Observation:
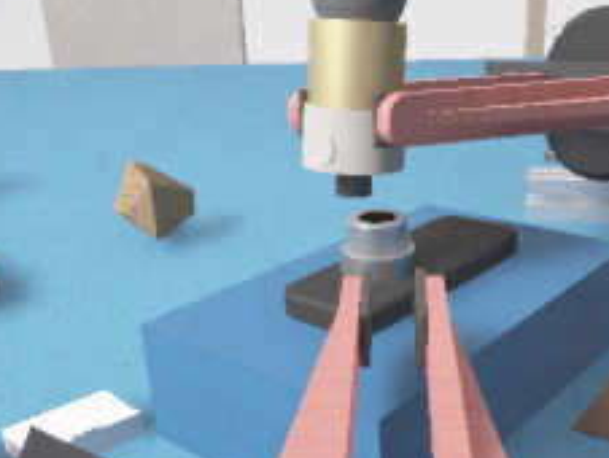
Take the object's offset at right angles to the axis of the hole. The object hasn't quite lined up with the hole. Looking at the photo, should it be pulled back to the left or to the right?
It should be pulled back to the right.
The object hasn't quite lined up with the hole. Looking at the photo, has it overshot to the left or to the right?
It has overshot to the left.
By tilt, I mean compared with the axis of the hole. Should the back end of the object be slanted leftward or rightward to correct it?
It should be slanted leftward.
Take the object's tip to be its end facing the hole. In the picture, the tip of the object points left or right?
left
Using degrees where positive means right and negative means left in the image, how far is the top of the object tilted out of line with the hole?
3°
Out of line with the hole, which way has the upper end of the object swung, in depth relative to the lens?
Away from the lens
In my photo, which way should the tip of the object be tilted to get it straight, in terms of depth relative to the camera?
Away from the camera
